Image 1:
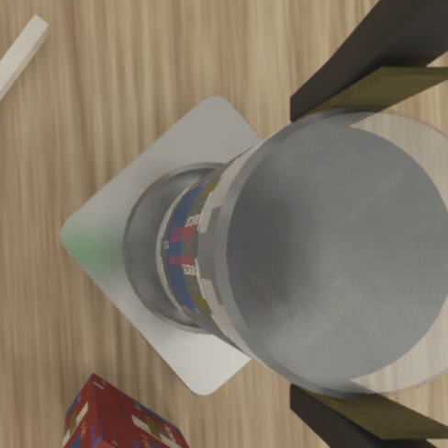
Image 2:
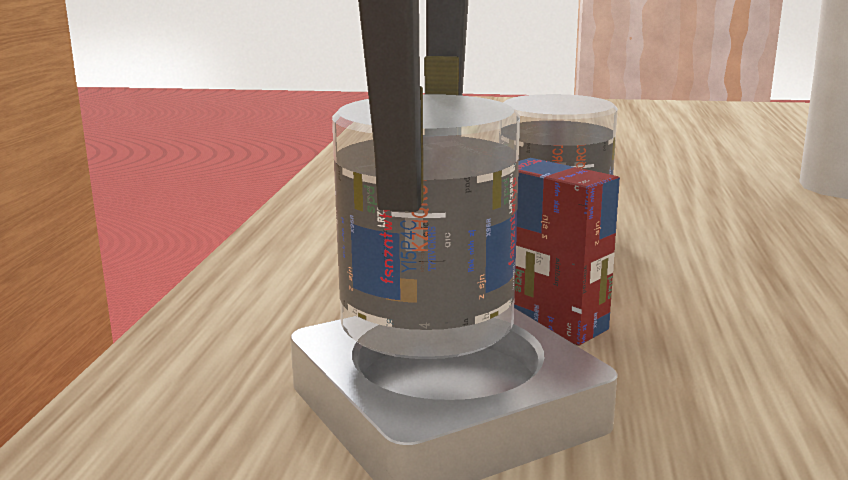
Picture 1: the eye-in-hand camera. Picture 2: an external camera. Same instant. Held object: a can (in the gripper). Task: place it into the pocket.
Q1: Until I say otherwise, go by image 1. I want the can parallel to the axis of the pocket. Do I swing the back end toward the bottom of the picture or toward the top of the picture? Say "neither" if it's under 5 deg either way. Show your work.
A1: Leading end at [236, 252]
50 mm back along its center line: [300, 252]
If it were straight, that would be at [300, 252]
The difference has a component of 0.0 px toward the top of the picture
At about 3.68 px/mm, that's 0.0 / 3.68 = 0.0 mm
Its back end leans asin(0.0 / 50) = 0° that way
So: neither
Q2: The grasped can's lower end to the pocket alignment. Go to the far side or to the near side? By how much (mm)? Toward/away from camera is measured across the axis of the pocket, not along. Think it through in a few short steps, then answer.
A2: Image 1: leading end at [236, 252], pocket at [208, 248]
Image 2: leading end at [427, 321], pocket at [447, 351]
Let g be the gap along the axis, d the offset away from image 1's camera, and s the offset downward in image 1
s ≈ 2.0 mm
In image 1 it looks 10.4 mm out along the axis: 0.27 g + 0.96 d - 0.02 s = 10.4
In image 2 it looks 10.6 mm out along the axis: 0.89 g + 0.07 d + 0.45 s = 10.6
Solving: g = 10.3 mm, d = 8.0 mm
So: 8.0 mm to the near side
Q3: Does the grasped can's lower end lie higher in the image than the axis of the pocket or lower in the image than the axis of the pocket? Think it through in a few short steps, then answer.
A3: Leading end at [236, 252], pocket at [208, 248]
Gap along the axis ≈ 10.3 mm
Pushed straight in, it lands at [228, 252]
Its miss has a component of 4.9 px toward the bottom of the picture
Scale that way ≈ 2.46 px/mm
Offset = 4.9 / 2.46 = 2.0 mm
So: lower
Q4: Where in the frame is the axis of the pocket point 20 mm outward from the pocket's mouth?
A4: [224, 247]
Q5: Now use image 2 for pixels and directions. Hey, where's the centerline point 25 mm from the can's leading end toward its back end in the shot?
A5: [426, 257]
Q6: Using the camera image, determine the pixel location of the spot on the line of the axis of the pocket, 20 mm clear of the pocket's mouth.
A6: [447, 301]
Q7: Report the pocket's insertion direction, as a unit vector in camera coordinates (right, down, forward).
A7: [0.01, 0.94, 0.33]
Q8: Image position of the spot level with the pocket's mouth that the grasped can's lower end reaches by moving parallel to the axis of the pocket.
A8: [427, 347]
